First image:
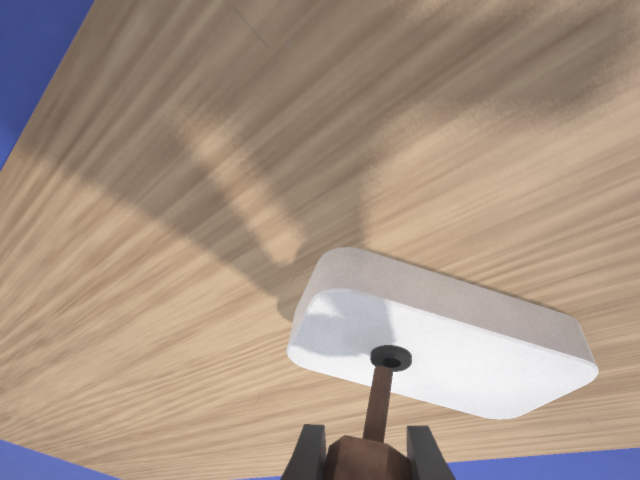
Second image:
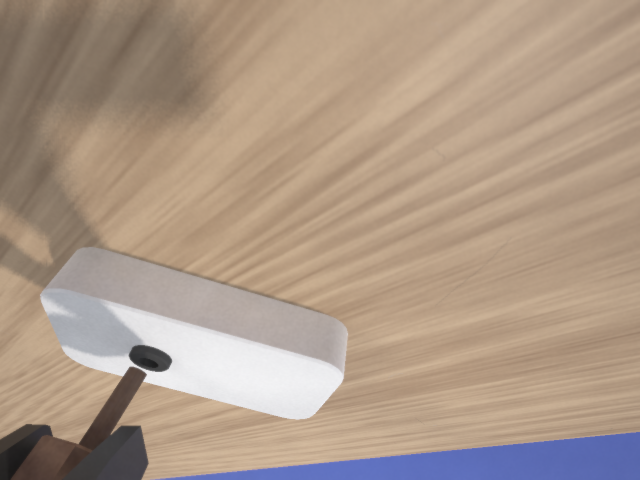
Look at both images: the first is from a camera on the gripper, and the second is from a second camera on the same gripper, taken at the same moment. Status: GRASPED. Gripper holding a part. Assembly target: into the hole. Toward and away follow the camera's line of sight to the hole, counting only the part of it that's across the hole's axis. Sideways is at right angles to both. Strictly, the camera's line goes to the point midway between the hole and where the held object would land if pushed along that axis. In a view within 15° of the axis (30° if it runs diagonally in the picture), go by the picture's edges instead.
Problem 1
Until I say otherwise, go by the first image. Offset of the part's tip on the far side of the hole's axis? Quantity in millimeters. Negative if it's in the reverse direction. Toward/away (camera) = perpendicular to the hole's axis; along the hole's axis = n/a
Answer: 0.1

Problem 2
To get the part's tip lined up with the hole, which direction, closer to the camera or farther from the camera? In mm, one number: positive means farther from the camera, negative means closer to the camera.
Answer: -0.1

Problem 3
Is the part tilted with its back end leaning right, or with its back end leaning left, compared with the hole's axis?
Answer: left

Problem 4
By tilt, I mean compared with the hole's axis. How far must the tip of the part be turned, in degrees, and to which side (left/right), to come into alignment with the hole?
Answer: 7 degrees, left
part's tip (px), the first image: [383, 371]
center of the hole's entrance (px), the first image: [390, 363]
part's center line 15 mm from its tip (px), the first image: [373, 437]
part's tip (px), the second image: [138, 371]
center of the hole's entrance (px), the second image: [148, 363]
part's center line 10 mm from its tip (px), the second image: [110, 413]
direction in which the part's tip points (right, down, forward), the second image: [0.26, -0.69, 0.68]
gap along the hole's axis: 2.2 mm
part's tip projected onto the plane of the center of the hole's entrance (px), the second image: [142, 362]
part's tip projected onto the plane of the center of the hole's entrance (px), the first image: [383, 362]
